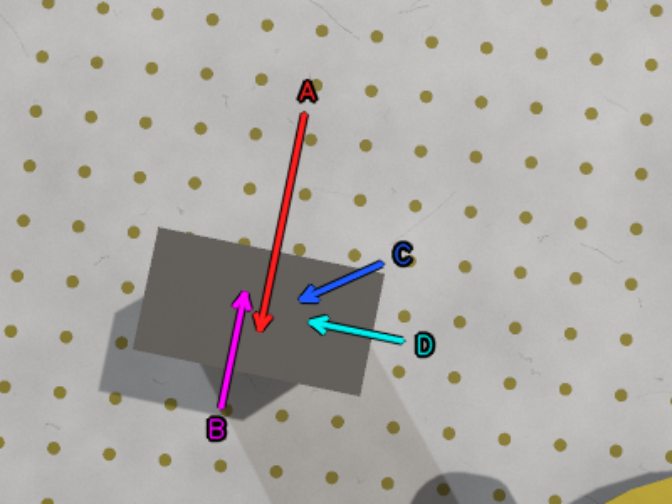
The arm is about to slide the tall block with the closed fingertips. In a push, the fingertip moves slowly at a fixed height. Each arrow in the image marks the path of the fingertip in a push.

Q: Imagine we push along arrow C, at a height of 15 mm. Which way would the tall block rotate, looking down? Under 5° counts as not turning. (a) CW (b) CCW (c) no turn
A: a
